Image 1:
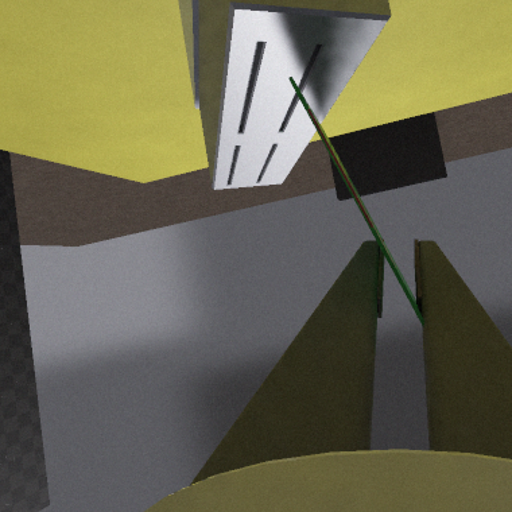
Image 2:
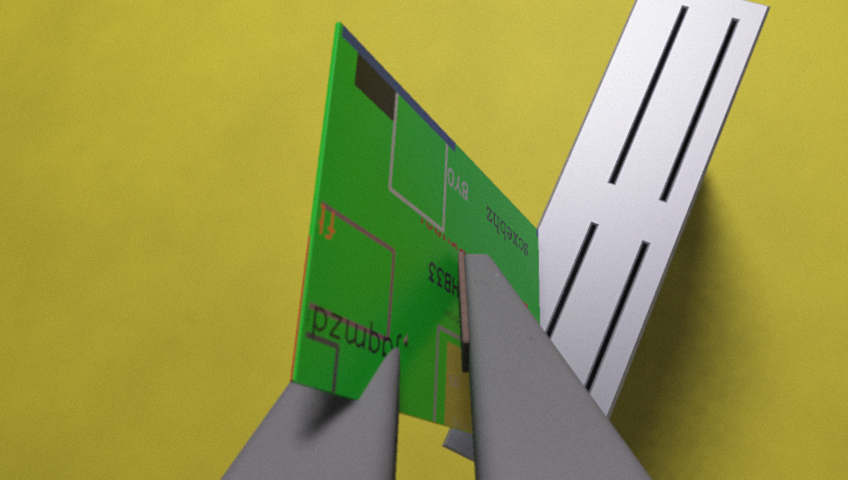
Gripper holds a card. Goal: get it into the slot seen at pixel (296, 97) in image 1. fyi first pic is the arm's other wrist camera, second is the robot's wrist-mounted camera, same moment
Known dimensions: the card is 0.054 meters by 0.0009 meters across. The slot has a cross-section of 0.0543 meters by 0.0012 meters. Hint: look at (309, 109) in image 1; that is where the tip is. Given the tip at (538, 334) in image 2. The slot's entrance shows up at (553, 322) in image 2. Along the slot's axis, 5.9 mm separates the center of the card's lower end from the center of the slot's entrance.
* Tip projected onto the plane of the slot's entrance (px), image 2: (539, 338)
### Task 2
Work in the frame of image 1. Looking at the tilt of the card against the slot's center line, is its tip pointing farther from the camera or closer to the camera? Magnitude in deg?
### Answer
4° closer
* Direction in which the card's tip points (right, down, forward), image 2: [0.49, 0.36, 0.80]
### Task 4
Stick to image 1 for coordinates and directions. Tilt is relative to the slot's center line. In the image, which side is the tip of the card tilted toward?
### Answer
Left
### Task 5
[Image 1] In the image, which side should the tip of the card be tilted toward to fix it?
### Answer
Right
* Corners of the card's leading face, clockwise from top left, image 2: (535, 236), (538, 235), (542, 446), (538, 446)
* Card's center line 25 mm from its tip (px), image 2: (496, 305)
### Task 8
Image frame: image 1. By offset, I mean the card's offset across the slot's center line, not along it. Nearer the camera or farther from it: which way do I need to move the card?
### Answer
Farther from it.
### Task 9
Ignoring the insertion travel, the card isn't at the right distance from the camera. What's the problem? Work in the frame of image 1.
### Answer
It's too close to the camera.
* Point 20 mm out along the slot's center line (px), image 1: (308, 164)
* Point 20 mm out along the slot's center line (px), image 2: (551, 307)
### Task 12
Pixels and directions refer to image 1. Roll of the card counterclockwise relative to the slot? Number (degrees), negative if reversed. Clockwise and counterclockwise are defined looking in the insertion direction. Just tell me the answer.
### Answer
25
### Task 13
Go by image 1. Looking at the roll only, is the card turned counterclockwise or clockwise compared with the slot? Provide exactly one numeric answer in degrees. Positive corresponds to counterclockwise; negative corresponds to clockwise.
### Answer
25
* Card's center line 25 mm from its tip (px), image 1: (352, 188)
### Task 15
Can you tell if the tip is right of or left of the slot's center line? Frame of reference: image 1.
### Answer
Right
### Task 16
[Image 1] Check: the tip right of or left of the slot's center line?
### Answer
Right
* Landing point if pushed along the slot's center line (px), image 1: (306, 89)
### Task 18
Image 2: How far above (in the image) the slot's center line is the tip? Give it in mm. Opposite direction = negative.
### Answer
-4
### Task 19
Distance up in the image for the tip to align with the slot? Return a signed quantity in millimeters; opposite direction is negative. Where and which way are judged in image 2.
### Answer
4
